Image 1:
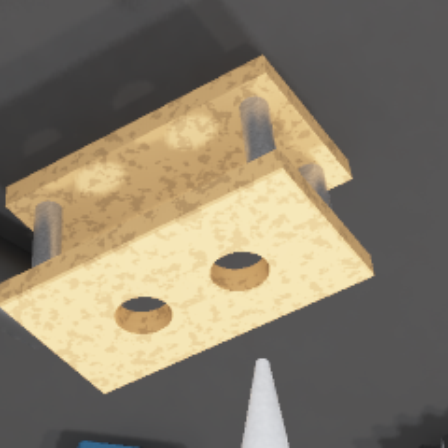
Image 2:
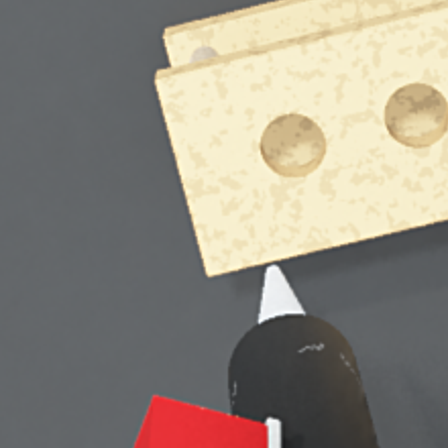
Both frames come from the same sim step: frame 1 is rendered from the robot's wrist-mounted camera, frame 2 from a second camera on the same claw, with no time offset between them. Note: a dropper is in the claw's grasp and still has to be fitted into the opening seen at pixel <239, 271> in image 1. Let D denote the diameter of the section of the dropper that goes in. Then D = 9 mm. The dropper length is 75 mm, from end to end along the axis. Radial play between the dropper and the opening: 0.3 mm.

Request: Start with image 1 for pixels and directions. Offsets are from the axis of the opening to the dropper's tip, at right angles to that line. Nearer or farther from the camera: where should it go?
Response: farther
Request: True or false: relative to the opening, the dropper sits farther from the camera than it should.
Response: False
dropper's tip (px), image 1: [262, 362]
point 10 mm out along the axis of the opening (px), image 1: [245, 323]
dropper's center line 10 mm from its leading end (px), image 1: [264, 425]
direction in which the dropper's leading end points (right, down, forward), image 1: [0.04, -0.60, 0.80]
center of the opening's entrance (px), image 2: [293, 145]
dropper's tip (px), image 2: [273, 272]
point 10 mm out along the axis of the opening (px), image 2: [295, 172]
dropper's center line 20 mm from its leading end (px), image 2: [289, 360]
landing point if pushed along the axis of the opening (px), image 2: [270, 198]
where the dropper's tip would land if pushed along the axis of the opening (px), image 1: [246, 235]
